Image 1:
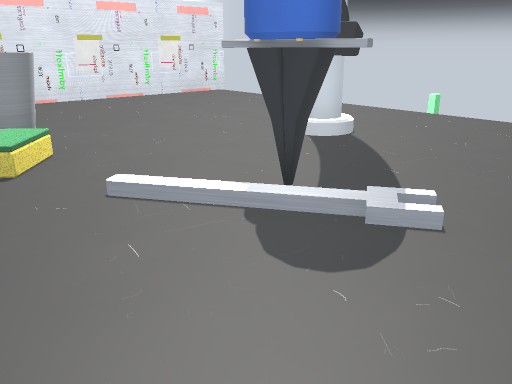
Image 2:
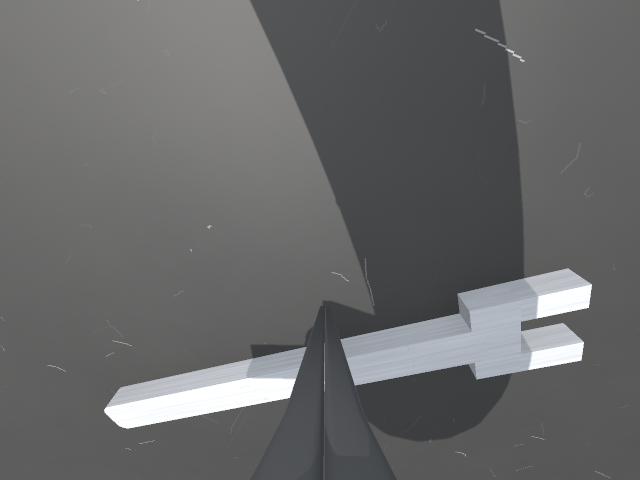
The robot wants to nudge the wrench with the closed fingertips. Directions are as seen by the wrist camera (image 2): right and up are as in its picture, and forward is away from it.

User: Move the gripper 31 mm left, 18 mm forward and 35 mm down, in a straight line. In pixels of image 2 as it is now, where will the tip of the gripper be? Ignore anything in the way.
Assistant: (267, 366)

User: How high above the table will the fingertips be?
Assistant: 5 mm

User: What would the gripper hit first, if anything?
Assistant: The wrench
